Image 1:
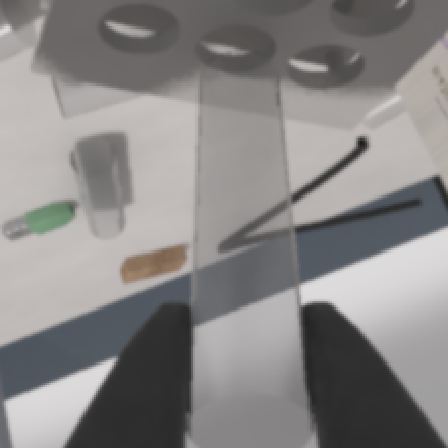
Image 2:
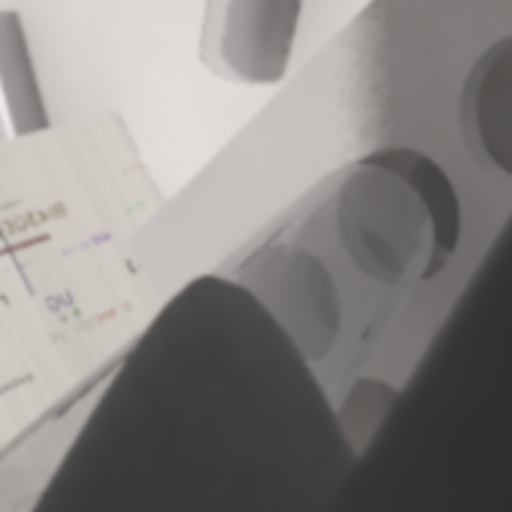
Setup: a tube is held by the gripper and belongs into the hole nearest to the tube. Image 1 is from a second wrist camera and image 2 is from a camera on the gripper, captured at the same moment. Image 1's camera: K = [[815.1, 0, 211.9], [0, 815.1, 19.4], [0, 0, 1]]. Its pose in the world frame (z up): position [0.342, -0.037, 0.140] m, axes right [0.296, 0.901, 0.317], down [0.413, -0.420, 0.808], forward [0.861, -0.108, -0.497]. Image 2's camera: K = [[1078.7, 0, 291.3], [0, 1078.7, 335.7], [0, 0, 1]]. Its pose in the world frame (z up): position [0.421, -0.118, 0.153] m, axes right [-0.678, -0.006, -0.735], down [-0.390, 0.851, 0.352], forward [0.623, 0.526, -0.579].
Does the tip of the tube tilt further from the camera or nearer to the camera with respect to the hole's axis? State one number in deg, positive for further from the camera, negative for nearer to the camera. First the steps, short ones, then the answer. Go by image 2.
Tip at (365, 231)
30 mm back along its center line: (295, 313)
If it were straight, that would be at (222, 266)
The difference has a component of 51.4 px nearer to the camera
At about 7.7 px/mm, that's 51.4 / 7.7 = 6.7 mm
Its tail end leans asin(6.7 / 30) = 13° that way, so its tip points further from the camera
=> 13
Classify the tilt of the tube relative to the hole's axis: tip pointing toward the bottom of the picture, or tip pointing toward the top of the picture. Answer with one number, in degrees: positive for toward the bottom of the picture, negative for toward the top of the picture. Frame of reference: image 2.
-12
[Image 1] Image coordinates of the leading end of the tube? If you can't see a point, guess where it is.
(239, 79)
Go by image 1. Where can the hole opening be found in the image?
(235, 49)
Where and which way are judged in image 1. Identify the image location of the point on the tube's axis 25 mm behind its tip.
(241, 158)
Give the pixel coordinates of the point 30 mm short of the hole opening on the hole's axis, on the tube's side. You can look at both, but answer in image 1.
(240, 166)
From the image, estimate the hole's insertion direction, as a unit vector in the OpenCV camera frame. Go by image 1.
[-0.01, -0.79, 0.62]
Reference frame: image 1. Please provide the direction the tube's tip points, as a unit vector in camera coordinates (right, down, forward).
[0.01, -0.56, 0.83]
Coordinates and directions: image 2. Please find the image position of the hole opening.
(396, 217)
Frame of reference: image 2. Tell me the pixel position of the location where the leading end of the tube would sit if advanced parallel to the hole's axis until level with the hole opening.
(399, 223)
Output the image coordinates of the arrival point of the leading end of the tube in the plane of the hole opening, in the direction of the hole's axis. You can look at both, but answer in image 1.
(237, 47)
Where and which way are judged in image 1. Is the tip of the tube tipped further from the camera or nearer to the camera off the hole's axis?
Further
